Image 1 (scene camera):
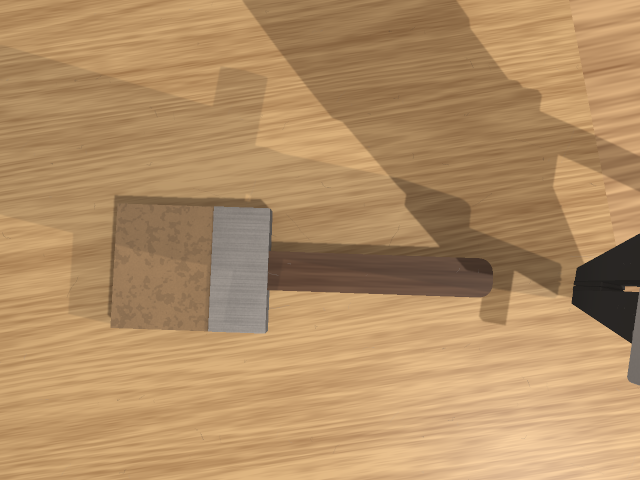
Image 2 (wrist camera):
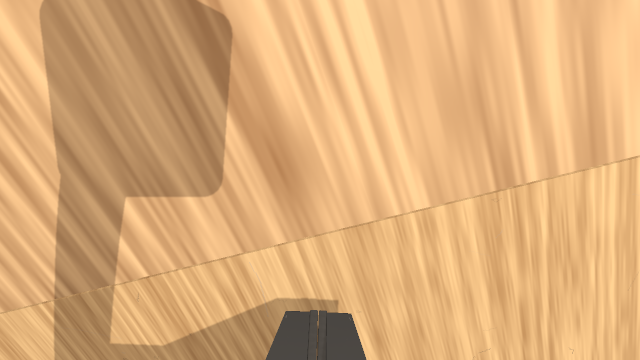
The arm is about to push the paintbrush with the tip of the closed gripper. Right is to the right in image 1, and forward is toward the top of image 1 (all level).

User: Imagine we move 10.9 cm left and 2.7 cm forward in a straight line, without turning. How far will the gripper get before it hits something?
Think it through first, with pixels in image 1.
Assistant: Path of the gripper's tip: (583, 287) to (348, 229)
Height above the table: 0.7 cm to 0.7 cm
After 3.9 cm, a finger hits the paintbrush at (492, 284).
Answer: About 3.9 cm
